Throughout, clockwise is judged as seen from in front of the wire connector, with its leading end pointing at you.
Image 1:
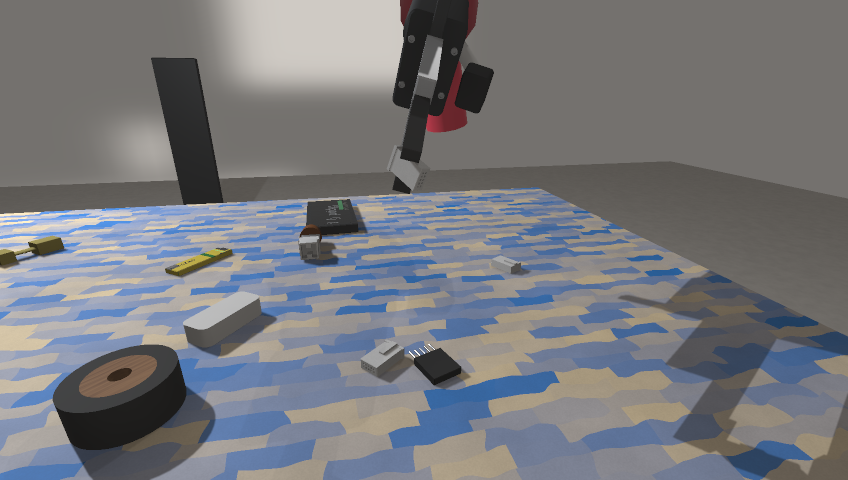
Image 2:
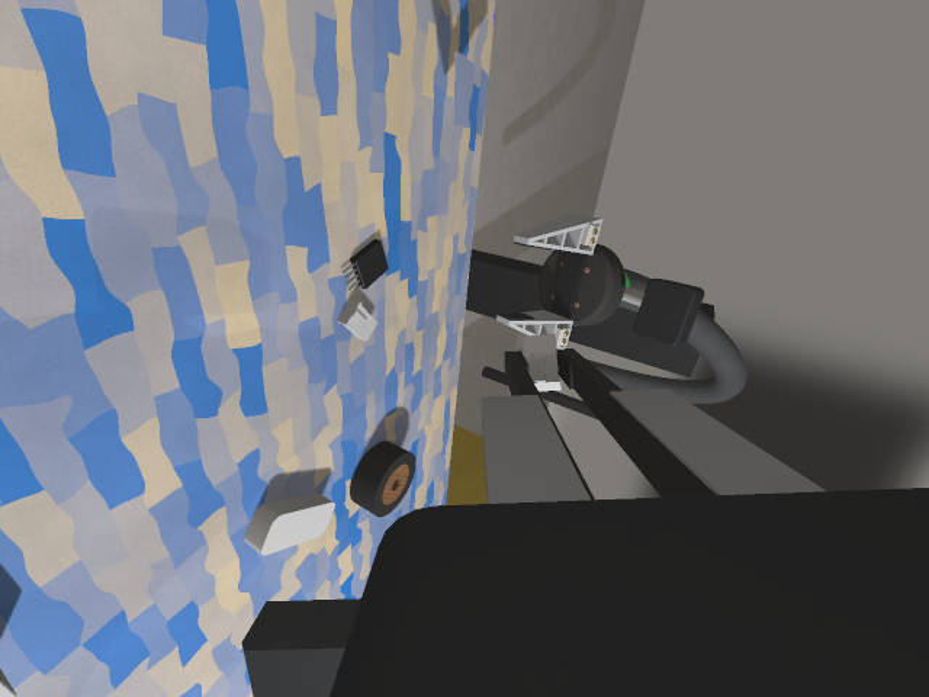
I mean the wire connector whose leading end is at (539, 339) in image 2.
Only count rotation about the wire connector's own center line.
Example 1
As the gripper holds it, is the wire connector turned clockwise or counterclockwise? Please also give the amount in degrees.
Clockwise, 13 degrees

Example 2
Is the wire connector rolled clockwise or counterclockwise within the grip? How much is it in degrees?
Clockwise, 13 degrees
